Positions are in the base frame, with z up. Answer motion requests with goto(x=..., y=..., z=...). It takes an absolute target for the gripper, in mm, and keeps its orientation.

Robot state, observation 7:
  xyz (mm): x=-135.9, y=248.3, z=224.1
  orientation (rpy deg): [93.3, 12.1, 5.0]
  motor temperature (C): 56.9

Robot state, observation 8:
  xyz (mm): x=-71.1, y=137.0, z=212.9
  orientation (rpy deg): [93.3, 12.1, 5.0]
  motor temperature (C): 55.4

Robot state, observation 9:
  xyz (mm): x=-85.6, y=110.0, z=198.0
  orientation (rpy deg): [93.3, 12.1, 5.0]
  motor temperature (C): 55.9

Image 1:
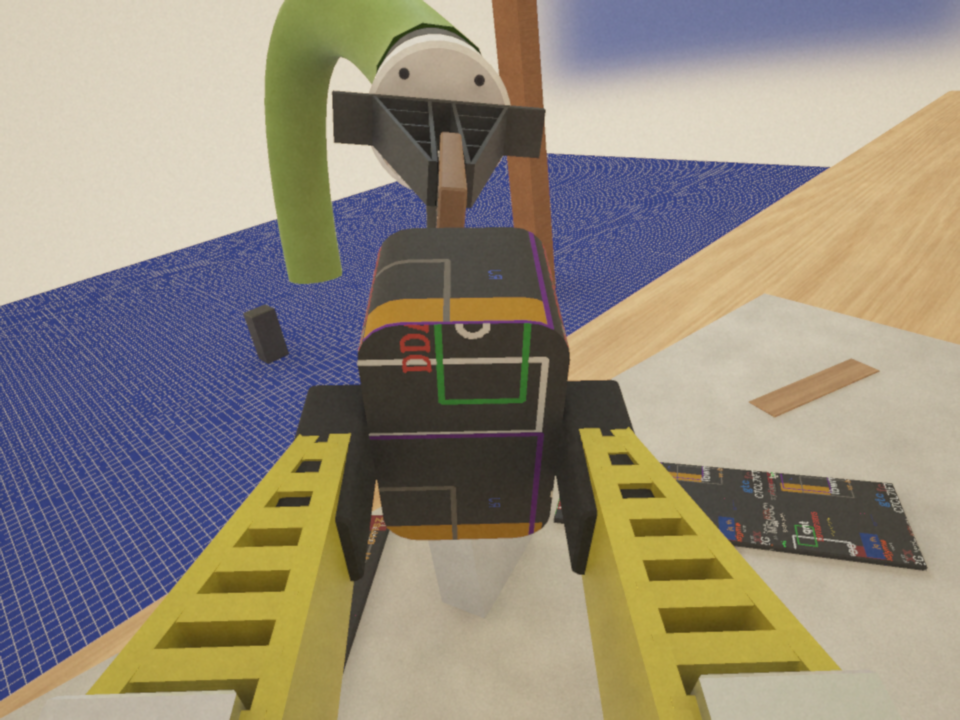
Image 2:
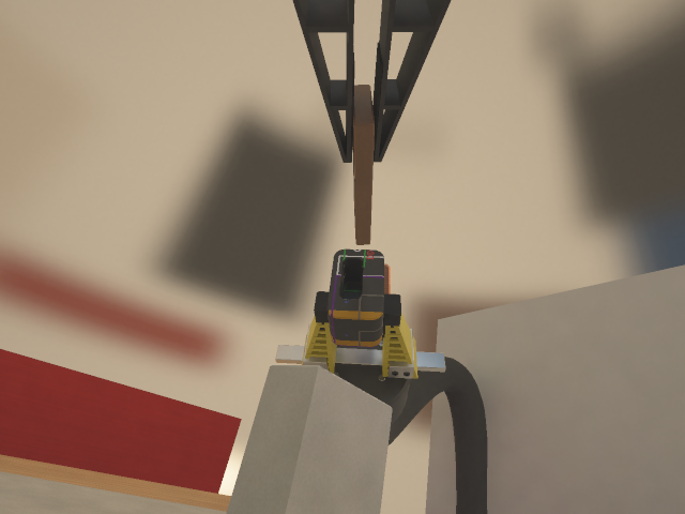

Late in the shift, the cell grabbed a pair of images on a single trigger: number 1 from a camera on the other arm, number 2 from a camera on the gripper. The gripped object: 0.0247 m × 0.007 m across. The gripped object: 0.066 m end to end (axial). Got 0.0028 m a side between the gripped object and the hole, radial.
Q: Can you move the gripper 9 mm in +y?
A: goto(x=-85.6, y=119.0, z=198.0)
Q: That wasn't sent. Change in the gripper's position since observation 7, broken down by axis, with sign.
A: x=50.3, y=-138.3, z=-26.1
